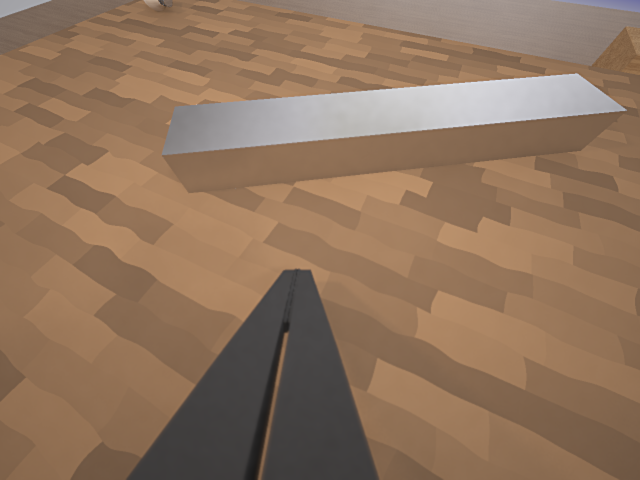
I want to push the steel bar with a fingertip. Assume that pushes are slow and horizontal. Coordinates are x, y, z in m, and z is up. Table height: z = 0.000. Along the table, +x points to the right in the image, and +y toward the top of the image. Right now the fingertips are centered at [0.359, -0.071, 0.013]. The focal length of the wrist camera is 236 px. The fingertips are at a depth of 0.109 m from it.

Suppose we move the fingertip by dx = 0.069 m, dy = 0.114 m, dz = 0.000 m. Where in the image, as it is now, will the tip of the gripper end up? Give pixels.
[404, 121]

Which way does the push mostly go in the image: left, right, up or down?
up

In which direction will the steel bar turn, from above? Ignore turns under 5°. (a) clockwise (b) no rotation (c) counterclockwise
b

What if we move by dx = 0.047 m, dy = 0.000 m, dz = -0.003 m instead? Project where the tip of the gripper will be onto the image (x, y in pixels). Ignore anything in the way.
[396, 275]

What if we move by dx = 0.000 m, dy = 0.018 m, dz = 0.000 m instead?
[299, 239]

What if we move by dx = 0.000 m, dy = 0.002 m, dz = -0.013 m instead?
[299, 277]
